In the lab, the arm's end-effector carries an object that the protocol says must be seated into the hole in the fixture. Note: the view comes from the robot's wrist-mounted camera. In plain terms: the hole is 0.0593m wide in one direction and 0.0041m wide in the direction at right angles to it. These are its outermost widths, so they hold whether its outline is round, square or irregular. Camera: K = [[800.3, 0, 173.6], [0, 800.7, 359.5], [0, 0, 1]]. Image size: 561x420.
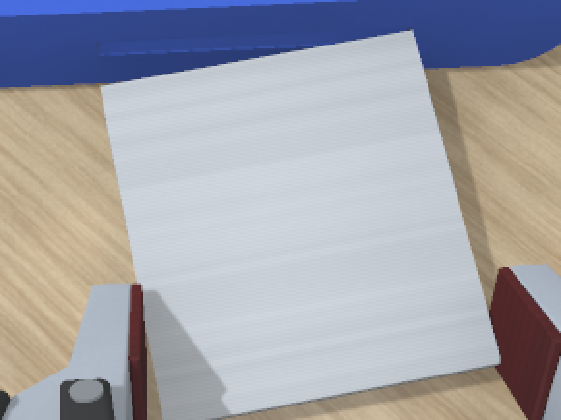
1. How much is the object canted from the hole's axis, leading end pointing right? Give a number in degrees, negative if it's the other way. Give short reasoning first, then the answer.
Leading end at [256, 62]
50 mm back along its center line: [314, 319]
If it were straight, that would be at [275, 317]
The difference has a component of 39.7 px right
At about 5.83 px/mm, that's 39.7 / 5.83 = 6.8 mm
Its back end leans asin(6.8 / 50) = 8° that way, so its leading end points left
Answer: -8

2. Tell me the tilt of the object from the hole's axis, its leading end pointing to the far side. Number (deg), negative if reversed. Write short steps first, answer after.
If it were straight, the object would be seen about 55° from end-on
It's seen about 62° from end-on
Its back end leans 62 - 55 = 7° to the far side, so its leading end points to the near side
Answer: -7

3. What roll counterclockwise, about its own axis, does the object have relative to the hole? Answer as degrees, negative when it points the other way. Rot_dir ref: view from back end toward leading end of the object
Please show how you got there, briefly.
Across its leading end, its midline runs from [100, 90] to [409, 35]
Matched to the hole, that would run from [100, 91] to [409, 35]
So it's rolled about 0°
Answer: 0

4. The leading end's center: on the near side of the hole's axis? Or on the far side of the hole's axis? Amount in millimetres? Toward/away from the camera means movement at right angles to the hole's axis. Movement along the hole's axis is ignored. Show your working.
Leading end at [256, 62], hole at [254, 41]
Gap along the axis ≈ 4.6 mm
Pushed straight in, it lands at [254, 41]
Its miss has a component of 0.5 px to the near side
Scale that way ≈ 3.35 px/mm
Offset = 0.5 / 3.35 = 0.1 mm
Answer: near side, 0.1 mm

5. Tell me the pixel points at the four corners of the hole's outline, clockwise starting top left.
[96, 42], [414, 27], [408, 41], [98, 55]

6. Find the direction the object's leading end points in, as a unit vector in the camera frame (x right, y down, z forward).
[-0.19, -0.97, 0.17]

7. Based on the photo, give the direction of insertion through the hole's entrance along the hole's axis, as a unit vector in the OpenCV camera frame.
[-0.04, -0.97, 0.26]

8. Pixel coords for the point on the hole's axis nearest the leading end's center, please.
[256, 63]
